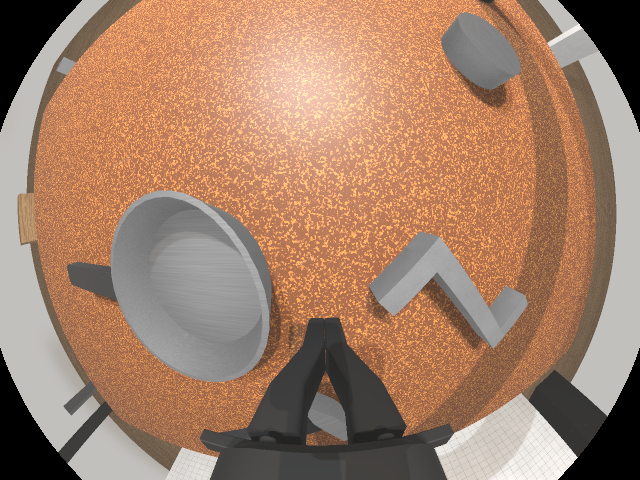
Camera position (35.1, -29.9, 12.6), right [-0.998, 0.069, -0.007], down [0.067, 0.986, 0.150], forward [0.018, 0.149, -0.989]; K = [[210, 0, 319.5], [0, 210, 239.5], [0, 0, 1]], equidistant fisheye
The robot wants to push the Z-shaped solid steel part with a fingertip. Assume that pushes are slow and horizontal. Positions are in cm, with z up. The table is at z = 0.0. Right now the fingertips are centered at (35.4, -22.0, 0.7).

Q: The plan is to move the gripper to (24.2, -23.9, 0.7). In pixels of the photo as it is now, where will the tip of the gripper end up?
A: (473, 286)

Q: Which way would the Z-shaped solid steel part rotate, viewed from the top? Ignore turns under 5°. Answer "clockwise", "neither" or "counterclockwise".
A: clockwise

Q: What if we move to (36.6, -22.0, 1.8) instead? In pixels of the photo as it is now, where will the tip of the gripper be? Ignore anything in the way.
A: (306, 342)

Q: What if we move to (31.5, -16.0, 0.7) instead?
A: (377, 384)
